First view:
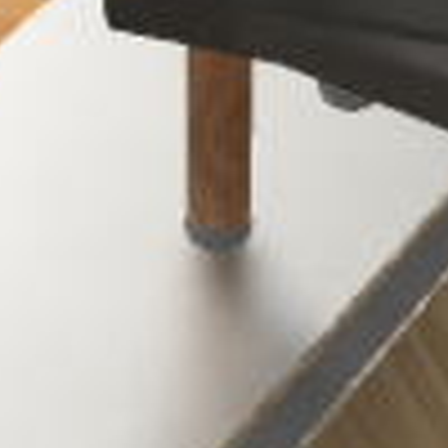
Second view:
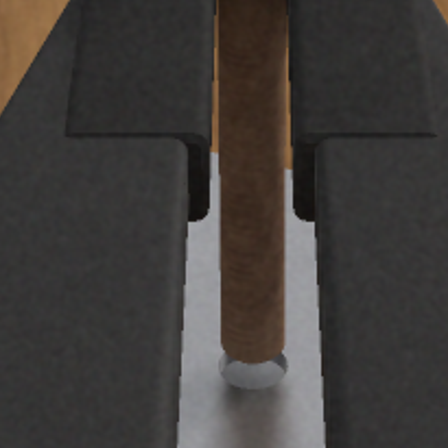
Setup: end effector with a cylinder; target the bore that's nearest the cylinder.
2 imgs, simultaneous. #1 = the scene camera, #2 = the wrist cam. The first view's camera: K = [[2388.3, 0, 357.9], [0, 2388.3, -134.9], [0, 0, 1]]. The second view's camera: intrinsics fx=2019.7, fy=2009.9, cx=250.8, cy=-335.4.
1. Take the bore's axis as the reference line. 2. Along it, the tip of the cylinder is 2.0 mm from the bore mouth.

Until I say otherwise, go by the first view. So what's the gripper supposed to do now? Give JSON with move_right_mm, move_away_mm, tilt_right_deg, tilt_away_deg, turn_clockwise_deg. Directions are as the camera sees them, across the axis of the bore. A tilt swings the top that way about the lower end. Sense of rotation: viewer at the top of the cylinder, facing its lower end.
{"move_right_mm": 0.0, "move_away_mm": 0.0, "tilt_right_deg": 0, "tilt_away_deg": 0, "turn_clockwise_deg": 0}
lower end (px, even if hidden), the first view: (218, 209)
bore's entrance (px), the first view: (218, 223)
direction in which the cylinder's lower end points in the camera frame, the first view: [-0.05, 0.72, 0.69]
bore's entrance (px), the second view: (253, 365)
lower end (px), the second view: (253, 347)
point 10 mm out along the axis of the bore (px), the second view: (252, 274)
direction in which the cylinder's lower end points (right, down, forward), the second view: [0.00, 0.94, 0.35]
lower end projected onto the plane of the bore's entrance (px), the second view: (253, 365)
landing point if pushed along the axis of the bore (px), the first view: (218, 223)
